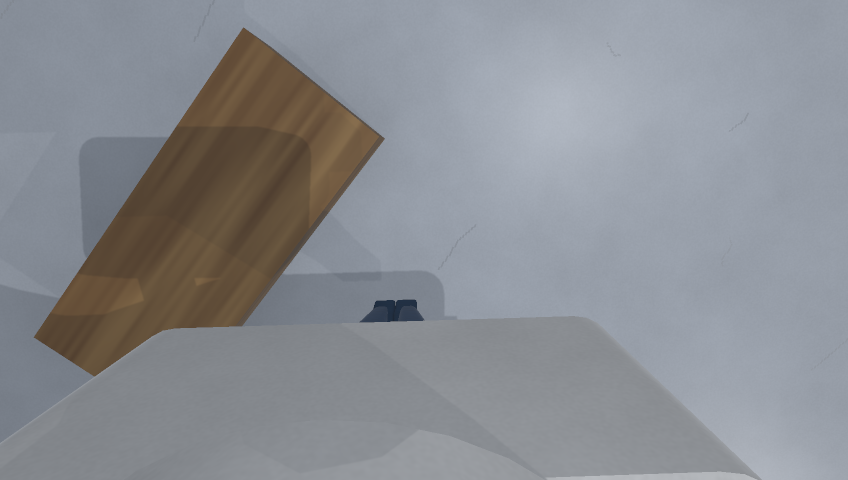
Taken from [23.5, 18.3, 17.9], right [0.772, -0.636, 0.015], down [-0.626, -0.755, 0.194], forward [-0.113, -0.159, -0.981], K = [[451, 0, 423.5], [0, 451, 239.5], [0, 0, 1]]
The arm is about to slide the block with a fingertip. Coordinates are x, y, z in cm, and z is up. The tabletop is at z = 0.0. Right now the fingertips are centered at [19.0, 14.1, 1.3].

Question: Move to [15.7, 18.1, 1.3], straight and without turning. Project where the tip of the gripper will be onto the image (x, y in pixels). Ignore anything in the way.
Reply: [261, 284]

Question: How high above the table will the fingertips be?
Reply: 1.3 cm

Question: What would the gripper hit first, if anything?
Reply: The block

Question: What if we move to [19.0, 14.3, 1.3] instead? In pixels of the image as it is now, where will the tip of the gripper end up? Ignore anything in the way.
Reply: [393, 307]

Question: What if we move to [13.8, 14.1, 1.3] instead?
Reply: [297, 388]
